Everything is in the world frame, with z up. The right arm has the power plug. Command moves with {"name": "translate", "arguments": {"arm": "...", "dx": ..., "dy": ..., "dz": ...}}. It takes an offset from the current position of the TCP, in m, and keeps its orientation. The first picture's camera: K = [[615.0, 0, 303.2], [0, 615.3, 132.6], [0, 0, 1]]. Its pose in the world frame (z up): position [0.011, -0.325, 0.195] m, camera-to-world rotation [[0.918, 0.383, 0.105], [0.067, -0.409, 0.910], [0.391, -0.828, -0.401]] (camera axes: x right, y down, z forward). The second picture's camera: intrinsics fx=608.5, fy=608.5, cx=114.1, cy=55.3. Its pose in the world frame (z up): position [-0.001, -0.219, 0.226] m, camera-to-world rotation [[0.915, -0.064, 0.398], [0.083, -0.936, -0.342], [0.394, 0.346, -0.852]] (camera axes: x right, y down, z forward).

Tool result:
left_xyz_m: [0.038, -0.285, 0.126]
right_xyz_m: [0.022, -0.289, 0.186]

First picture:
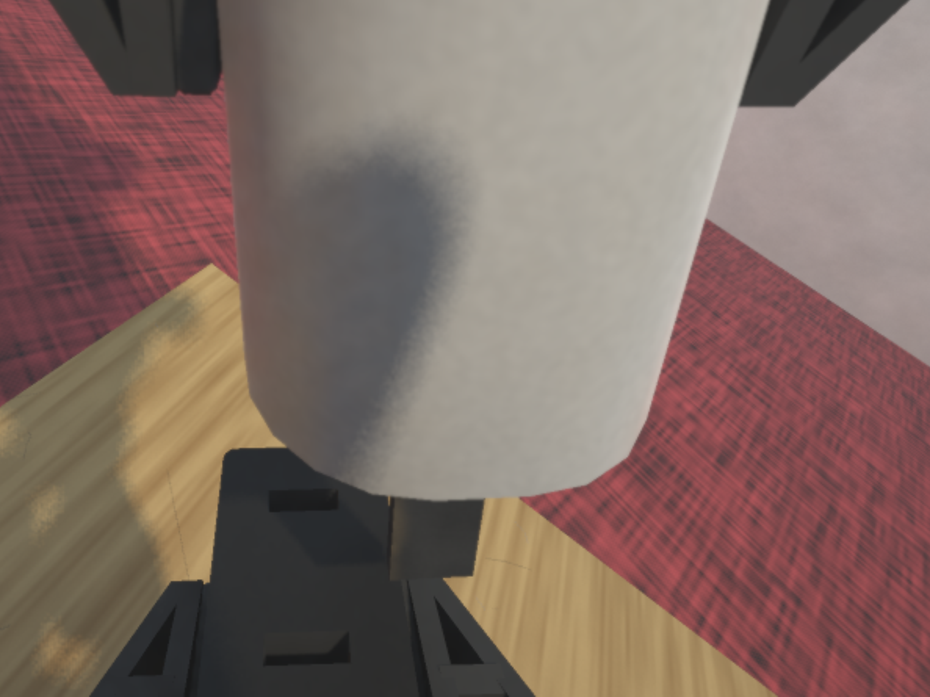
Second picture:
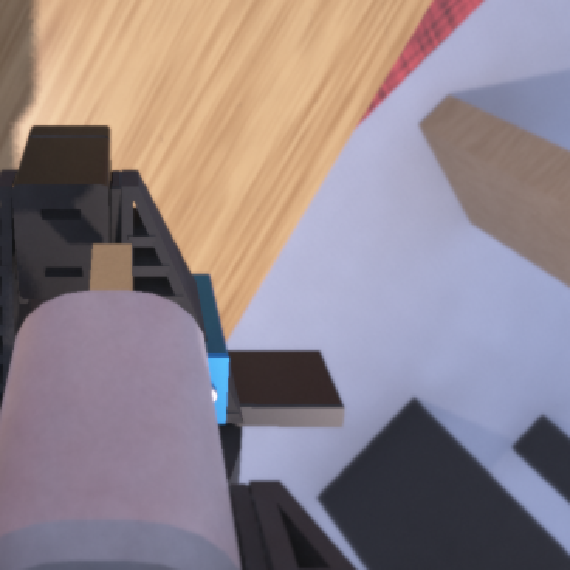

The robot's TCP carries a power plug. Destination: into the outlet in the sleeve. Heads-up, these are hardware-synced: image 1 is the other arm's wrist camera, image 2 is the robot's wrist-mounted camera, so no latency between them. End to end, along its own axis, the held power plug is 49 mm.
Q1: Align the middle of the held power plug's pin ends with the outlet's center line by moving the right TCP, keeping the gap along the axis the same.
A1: {"name": "translate", "arguments": {"arm": "right", "dx": -0.009, "dy": -0.001, "dz": -0.004}}
